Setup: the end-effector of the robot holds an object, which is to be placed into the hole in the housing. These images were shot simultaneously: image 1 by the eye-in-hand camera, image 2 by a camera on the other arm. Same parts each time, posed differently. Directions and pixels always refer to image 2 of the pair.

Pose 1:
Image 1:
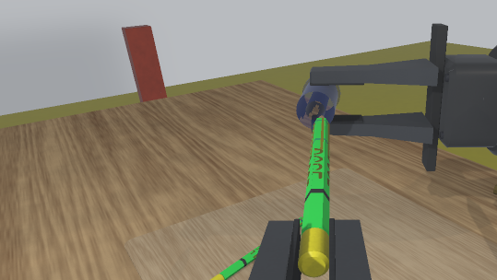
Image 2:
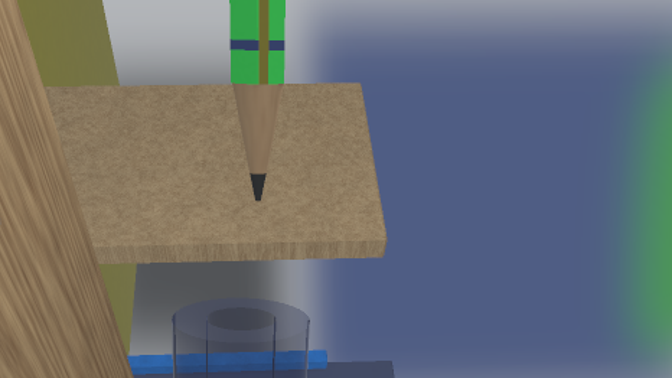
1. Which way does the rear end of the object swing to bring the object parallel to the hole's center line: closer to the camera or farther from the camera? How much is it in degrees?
Farther, 3°
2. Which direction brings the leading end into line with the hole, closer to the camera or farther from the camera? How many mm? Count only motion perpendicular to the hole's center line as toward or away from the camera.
Farther, 5 mm
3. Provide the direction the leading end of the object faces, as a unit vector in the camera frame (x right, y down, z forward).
[-0.01, 0.91, 0.41]

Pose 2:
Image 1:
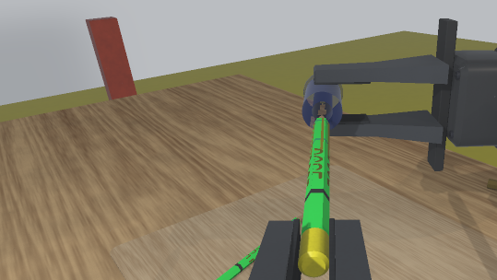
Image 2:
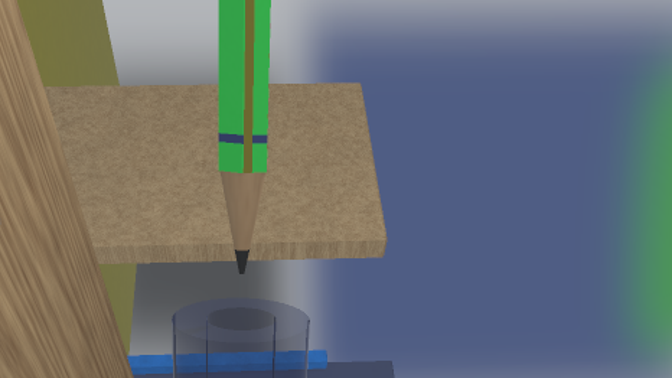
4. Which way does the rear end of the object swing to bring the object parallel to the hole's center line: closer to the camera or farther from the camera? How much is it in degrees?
0°
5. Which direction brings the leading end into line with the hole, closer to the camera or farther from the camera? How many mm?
0 mm
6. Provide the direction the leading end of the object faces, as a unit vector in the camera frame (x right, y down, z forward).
[-0.03, 0.93, 0.36]

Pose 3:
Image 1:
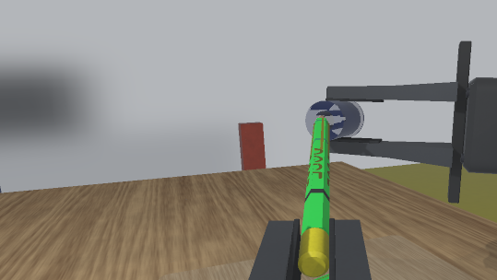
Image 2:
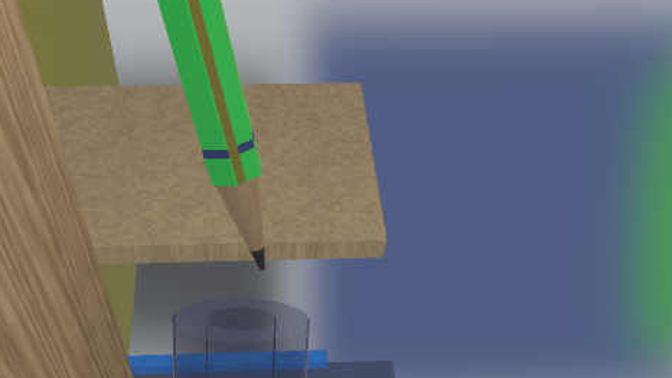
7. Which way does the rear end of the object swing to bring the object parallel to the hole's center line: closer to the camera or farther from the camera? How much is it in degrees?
Farther, 16°
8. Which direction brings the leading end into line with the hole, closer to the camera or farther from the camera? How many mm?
Farther, 1 mm
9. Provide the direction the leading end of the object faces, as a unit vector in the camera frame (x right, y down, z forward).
[0.21, 0.78, 0.60]

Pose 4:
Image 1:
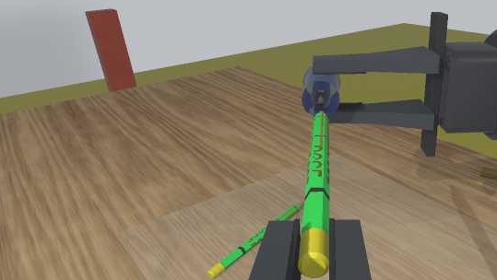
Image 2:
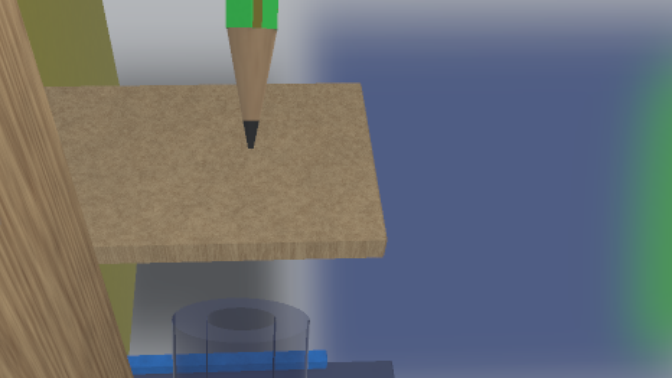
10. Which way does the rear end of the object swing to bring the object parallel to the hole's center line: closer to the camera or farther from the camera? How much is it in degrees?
0°
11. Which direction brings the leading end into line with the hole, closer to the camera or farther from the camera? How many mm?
Farther, 1 mm
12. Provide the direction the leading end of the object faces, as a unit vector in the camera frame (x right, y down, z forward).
[-0.03, 0.93, 0.36]

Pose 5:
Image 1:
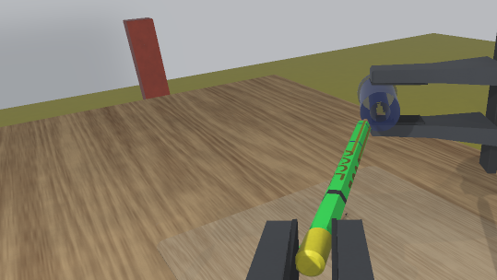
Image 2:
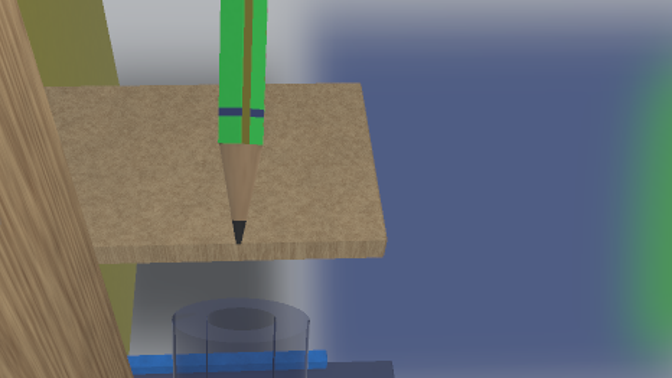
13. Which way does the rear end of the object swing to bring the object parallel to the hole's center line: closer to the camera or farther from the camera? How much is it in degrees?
Closer, 7°
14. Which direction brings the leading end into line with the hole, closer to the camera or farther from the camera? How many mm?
Closer, 8 mm
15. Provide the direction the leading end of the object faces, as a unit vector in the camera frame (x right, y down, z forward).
[-0.04, 0.97, 0.24]
